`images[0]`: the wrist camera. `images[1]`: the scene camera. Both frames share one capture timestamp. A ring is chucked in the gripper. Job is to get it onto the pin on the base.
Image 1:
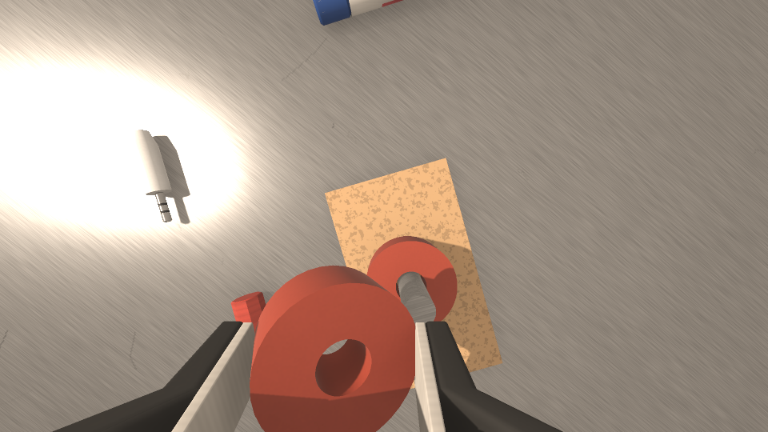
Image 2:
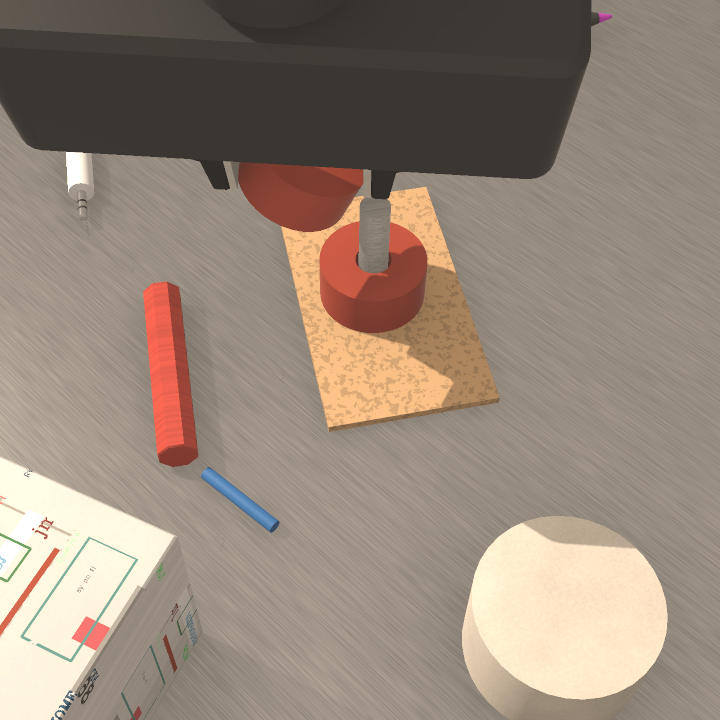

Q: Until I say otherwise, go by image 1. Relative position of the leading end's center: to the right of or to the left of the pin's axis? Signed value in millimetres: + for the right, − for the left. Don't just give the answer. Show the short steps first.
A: Leading end at (328, 332), pin at (419, 312)
Gap along the axis ≈ 9.3 mm
Pushed straight on, it lands at (334, 318)
Its miss has a component of 84.7 px to the left
Scale that way ≈ 3.18 px/mm
Offset = 84.7 / 3.18 = 26.6 mm
Answer: -26.6

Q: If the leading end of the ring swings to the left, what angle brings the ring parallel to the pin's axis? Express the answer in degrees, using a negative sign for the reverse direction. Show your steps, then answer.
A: Leading end at (328, 332)
10 mm back along its center line: (336, 349)
If it were straight, that would be at (320, 350)
The difference has a component of 15.6 px to the right
At about 4.07 px/mm, that's 15.6 / 4.07 = 3.8 mm
Its rear end leans asin(3.8 / 10) = 22° that way, so its leading end points to the left
Answer: -22

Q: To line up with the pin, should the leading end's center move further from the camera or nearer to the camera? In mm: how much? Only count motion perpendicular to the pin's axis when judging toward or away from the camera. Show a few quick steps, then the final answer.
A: Image 1: leading end at (328, 332), pin at (419, 312)
Image 2: leading end at (292, 185), pin at (375, 206)
Let g be the gap along the axis, d the offset away from image 1's camera, and s the offset to the right in image 1
s ≈ -26.6 mm
In image 1 it looks -2.4 mm out along the axis: 0.38 g + 0.86 d + 0.34 s = -2.4
In image 2 it looks 5.8 mm out along the axis: 0.7 g - 0.71 d - 0.07 s = 5.8
Solving: g = 9.3 mm, d = 3.6 mm
Answer: 3.6 mm nearer
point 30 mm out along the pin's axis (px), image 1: (438, 368)
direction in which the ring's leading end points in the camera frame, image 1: [-0.38, -0.05, 0.92]
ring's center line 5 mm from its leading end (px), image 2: (298, 175)
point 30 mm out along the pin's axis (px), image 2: (377, 137)
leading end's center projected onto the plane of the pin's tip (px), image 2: (293, 205)

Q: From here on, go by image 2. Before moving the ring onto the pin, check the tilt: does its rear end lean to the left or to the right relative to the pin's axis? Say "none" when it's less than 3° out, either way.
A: right

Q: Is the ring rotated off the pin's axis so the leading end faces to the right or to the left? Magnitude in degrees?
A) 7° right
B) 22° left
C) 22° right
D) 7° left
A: B
